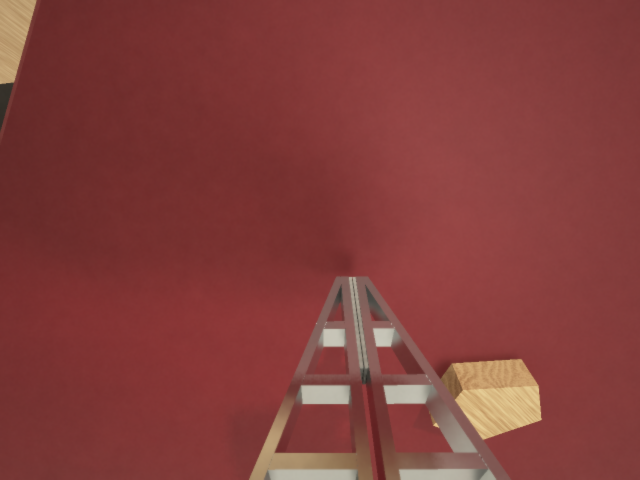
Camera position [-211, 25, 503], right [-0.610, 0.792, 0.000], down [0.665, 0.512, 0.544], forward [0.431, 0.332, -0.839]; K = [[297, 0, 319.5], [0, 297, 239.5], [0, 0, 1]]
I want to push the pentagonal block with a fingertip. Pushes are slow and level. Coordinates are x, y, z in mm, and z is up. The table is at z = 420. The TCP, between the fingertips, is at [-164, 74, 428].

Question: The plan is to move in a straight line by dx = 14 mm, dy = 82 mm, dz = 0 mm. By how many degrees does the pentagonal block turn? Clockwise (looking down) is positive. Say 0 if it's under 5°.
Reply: 0

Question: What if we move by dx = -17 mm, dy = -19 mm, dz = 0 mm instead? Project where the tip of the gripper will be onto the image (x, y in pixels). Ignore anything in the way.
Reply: [341, 219]
